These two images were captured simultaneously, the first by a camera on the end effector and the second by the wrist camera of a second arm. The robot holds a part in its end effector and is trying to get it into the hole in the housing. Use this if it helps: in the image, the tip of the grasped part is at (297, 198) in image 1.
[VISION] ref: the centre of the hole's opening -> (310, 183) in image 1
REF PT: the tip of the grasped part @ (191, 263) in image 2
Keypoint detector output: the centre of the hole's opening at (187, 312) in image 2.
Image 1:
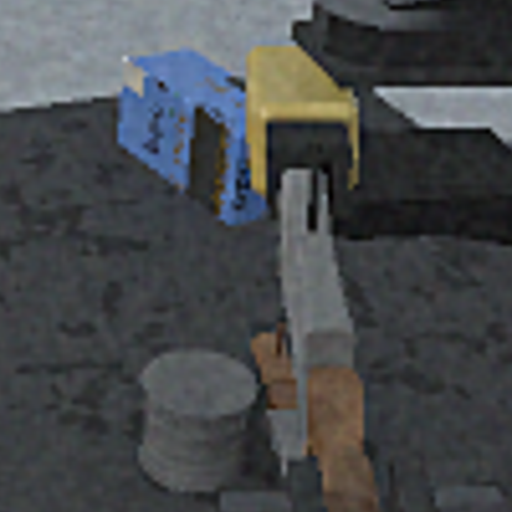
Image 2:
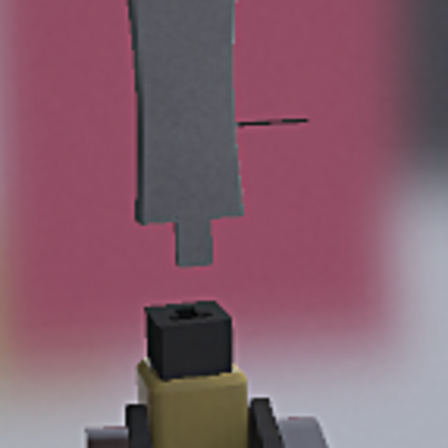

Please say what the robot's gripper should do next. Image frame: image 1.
Move the part 1.6 mm right and 1.5 mm away from the camera. Then slide it straight in.

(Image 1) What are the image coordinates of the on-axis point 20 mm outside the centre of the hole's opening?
(327, 284)

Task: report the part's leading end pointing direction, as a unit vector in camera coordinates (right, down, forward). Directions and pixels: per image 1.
[-0.11, -0.43, 0.89]

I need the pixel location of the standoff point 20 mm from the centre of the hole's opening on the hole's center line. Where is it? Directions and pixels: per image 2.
(180, 143)

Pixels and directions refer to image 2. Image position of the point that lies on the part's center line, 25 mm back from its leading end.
(183, 50)

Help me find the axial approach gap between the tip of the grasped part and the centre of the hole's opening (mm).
5.5 mm

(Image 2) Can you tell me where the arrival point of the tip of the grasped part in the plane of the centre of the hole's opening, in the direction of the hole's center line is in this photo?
(193, 307)

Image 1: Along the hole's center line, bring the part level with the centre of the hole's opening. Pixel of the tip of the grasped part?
(293, 173)
